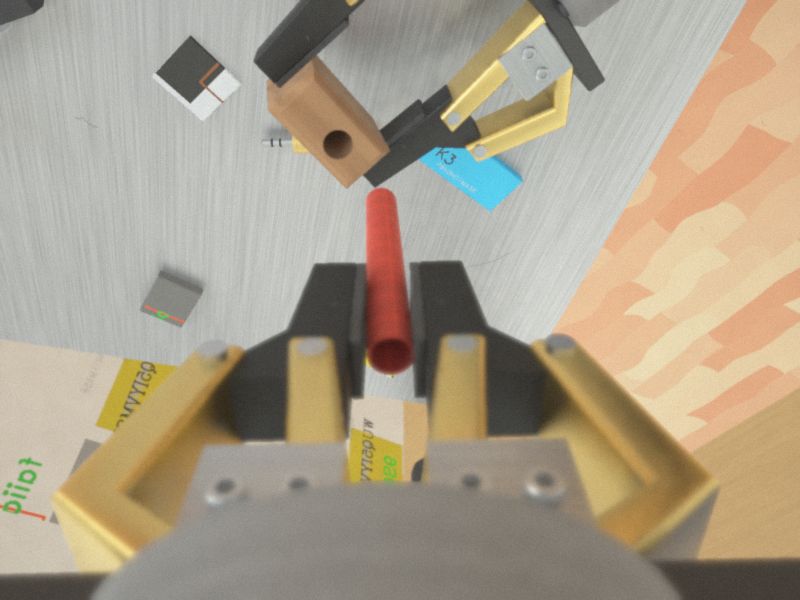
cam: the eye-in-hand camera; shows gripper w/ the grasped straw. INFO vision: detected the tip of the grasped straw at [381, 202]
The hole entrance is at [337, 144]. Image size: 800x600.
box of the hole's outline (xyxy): [322, 129, 352, 159]
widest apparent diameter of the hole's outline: 30 px
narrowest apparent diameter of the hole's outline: 29 px
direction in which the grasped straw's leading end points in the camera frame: [-0.05, -0.51, 0.86]
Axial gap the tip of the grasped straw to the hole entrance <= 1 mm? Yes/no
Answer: no
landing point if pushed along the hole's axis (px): [365, 162]
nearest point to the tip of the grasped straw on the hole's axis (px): [350, 182]
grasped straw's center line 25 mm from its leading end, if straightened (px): [398, 244]
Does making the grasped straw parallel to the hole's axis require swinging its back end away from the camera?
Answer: yes
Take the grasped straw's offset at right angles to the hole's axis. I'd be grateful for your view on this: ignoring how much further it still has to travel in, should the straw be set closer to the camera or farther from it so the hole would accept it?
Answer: closer
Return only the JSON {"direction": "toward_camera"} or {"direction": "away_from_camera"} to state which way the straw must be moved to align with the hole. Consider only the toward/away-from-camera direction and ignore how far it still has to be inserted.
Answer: {"direction": "toward_camera"}
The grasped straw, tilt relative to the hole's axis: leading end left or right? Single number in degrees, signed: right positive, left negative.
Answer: 7
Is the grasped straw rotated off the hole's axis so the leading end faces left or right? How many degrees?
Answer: right, 7°
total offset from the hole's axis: 0.011 m
